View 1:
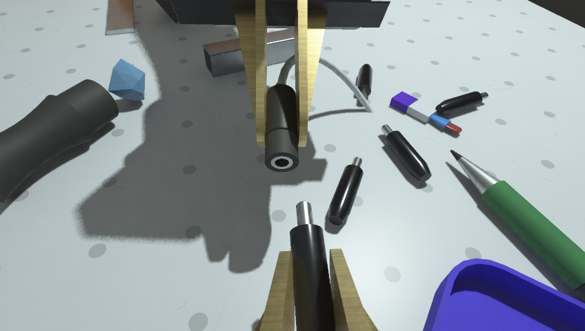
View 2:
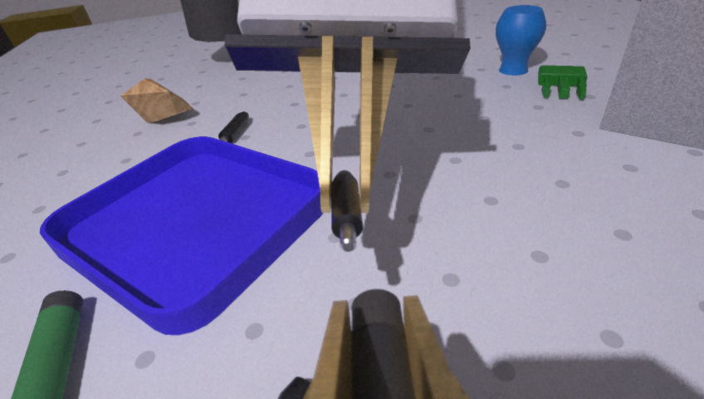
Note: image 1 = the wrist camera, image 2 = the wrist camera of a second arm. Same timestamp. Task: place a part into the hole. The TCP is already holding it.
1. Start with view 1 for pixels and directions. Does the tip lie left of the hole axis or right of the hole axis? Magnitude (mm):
right, 7.7 mm
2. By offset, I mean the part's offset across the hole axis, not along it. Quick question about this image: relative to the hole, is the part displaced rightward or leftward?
It's displaced rightward.
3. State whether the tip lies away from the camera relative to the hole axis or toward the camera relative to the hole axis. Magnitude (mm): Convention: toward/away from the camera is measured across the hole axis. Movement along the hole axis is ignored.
toward, 5.4 mm
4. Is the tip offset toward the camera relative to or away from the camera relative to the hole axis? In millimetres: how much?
toward, 5.4 mm
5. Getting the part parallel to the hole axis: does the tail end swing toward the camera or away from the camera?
away
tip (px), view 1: (303, 203)
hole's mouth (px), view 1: (281, 162)
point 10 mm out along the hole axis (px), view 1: (282, 183)
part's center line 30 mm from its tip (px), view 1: (312, 289)
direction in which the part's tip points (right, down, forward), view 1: [-0.07, -0.79, 0.61]
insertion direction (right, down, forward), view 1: [-0.03, -0.82, 0.57]
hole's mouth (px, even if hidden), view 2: (376, 307)
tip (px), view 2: (348, 247)
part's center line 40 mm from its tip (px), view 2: (344, 186)
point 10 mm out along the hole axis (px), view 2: (374, 284)
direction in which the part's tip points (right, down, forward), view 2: [0.05, 0.52, -0.85]
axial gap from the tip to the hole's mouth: 22.1 mm
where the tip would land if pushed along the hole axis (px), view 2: (348, 294)
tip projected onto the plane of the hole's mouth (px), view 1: (300, 154)
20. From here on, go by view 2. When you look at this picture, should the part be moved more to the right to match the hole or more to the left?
right
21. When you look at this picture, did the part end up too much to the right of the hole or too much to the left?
left
